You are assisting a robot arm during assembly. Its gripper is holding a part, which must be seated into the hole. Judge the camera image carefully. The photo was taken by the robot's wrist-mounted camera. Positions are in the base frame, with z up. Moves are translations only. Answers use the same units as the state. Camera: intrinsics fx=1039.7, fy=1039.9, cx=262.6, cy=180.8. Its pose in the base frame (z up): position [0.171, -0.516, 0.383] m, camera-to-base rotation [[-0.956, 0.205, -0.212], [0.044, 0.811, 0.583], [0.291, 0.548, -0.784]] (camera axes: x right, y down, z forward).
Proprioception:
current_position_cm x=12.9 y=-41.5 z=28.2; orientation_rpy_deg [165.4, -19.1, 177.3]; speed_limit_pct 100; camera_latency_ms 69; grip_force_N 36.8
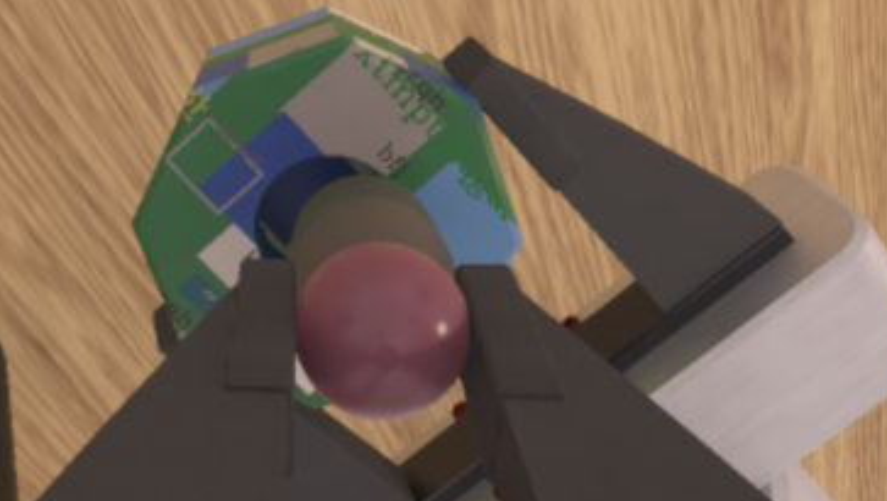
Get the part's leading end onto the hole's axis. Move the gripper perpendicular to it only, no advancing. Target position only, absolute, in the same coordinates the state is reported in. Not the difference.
x=13.4 y=-41.7 z=27.9
